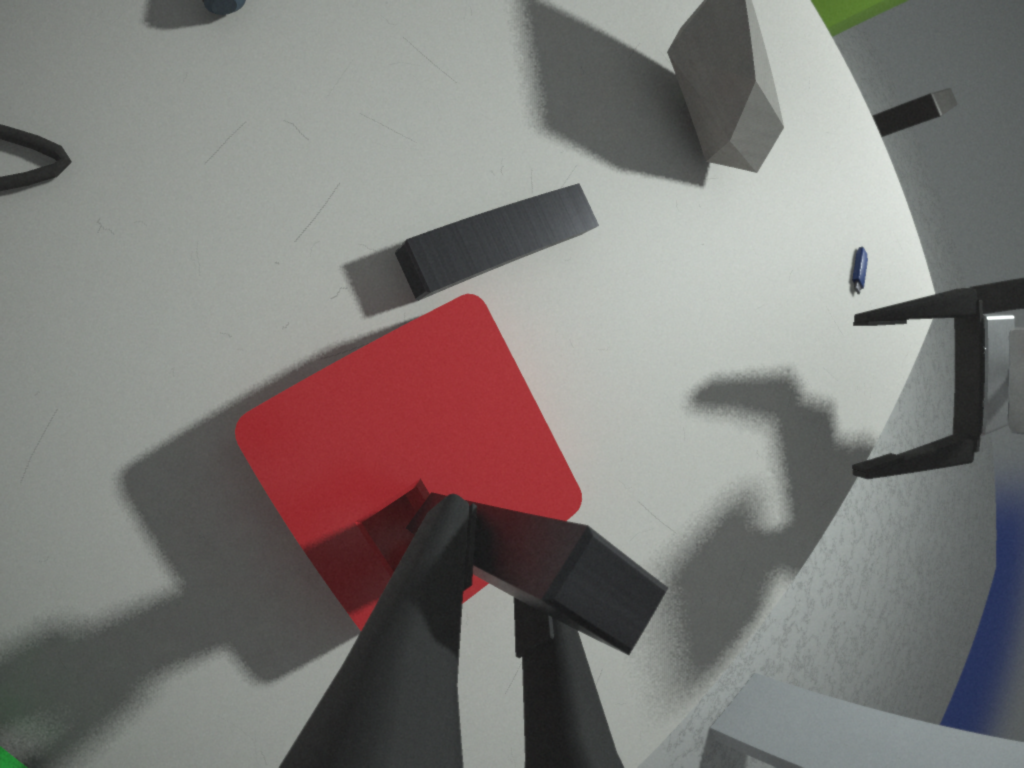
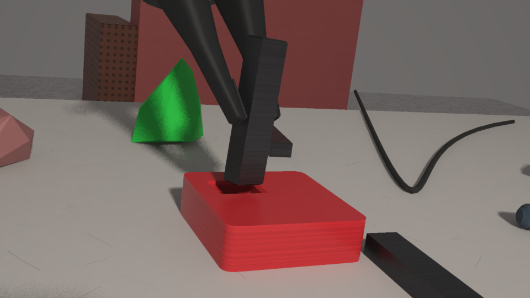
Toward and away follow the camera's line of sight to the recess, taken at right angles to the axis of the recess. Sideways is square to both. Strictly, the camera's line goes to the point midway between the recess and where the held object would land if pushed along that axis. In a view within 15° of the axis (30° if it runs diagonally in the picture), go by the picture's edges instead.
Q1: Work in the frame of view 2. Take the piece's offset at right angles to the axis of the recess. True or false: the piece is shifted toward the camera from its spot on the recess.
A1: True
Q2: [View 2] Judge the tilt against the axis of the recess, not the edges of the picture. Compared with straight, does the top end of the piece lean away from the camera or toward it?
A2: away
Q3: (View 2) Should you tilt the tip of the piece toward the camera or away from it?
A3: away
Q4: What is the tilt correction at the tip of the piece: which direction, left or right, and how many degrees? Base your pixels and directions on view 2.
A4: Right, 3°
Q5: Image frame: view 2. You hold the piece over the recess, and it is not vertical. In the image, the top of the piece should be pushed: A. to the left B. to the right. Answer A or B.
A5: A
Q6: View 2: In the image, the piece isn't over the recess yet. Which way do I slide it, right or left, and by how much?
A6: Left, 3.0 mm
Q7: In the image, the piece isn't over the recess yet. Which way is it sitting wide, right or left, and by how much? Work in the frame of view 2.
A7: Right, 3.0 mm
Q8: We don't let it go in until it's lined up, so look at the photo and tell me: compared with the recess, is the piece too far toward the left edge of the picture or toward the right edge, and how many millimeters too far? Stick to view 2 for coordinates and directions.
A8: Toward the right edge, 3.0 mm
